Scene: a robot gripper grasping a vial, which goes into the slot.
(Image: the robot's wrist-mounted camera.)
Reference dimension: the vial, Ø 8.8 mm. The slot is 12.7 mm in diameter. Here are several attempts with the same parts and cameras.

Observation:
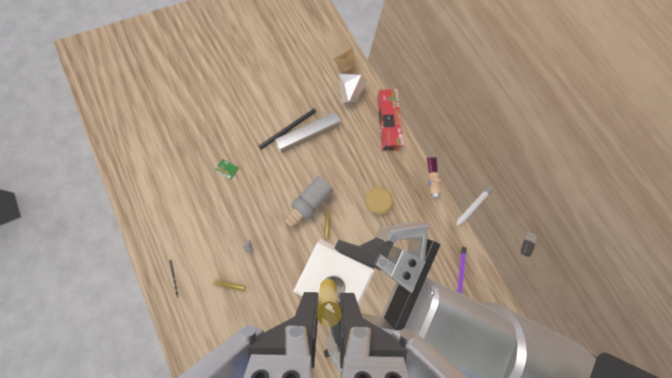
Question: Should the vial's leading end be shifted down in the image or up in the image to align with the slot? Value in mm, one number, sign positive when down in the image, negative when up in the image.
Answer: 2.1
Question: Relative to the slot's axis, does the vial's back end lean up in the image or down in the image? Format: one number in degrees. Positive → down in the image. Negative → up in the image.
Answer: -1
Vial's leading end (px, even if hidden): [327, 287]
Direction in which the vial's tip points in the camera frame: [-0.04, 0.13, 0.99]

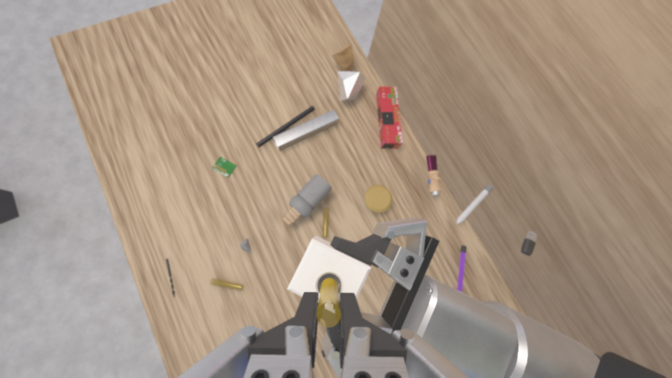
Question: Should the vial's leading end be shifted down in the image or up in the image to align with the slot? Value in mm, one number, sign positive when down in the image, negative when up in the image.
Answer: 0.0
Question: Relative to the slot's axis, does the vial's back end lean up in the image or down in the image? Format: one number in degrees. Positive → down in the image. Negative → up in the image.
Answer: 0
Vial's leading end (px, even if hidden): [329, 286]
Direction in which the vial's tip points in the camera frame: [-0.02, 0.12, 0.99]

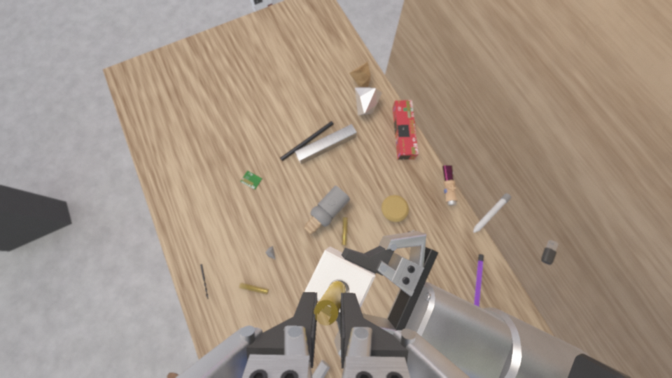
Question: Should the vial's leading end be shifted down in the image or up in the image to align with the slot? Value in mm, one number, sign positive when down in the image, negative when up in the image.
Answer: 6.7
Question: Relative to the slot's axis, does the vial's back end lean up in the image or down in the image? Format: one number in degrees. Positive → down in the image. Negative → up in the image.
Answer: -2
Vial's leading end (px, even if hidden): [337, 289]
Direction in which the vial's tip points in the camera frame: [0.09, 0.16, 0.98]

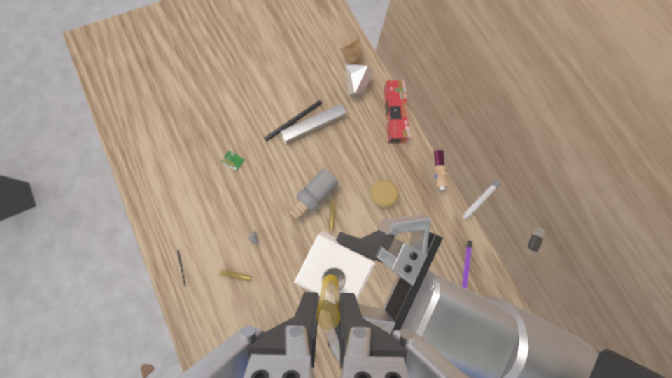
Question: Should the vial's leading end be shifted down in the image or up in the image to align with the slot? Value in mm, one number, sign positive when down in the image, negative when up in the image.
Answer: 0.0
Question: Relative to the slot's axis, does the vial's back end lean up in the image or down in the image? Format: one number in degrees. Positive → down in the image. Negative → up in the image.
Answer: 2
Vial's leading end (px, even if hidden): [330, 282]
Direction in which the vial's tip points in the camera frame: [0.00, 0.06, 1.00]

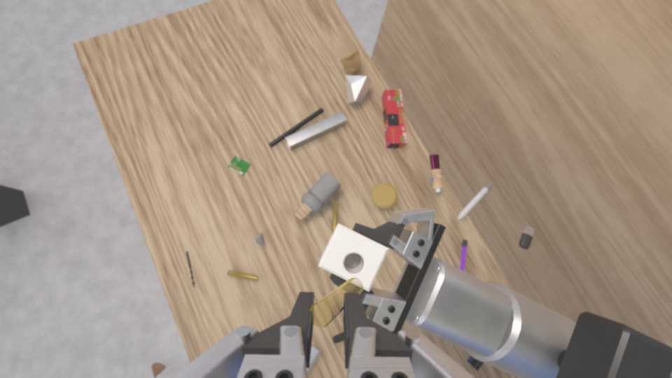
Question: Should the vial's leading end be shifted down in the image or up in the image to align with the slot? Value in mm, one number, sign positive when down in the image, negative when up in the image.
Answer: -7.1
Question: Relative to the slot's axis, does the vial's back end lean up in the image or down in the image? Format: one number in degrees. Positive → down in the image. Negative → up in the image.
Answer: 1
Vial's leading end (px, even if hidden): [355, 285]
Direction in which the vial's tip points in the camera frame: [0.34, 0.09, 0.94]

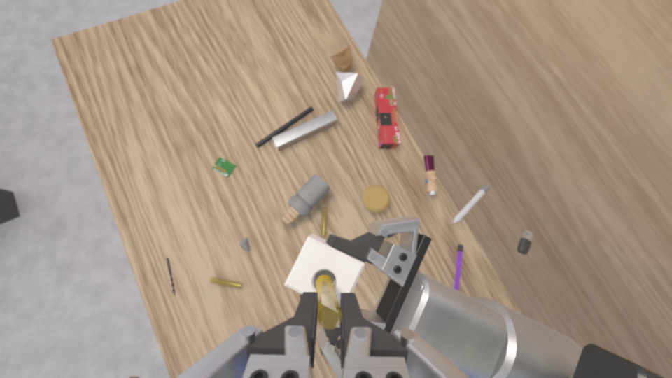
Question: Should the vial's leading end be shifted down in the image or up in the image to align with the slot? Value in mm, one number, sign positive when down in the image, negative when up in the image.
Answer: 0.8
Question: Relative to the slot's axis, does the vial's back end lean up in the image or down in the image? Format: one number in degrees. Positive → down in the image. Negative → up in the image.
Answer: 3
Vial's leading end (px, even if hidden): [324, 283]
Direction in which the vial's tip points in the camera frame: [-0.09, 0.06, 0.99]

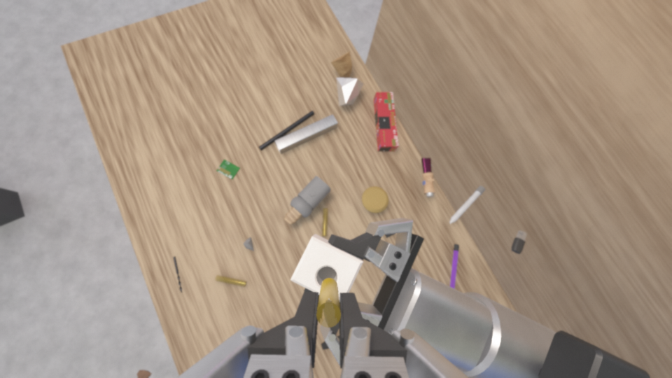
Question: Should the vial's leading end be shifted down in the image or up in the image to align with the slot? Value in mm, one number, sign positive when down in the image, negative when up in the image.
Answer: -0.1
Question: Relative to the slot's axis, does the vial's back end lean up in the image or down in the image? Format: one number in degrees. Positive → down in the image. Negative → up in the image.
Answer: 0
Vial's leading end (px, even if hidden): [329, 286]
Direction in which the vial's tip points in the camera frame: [-0.02, 0.12, 0.99]
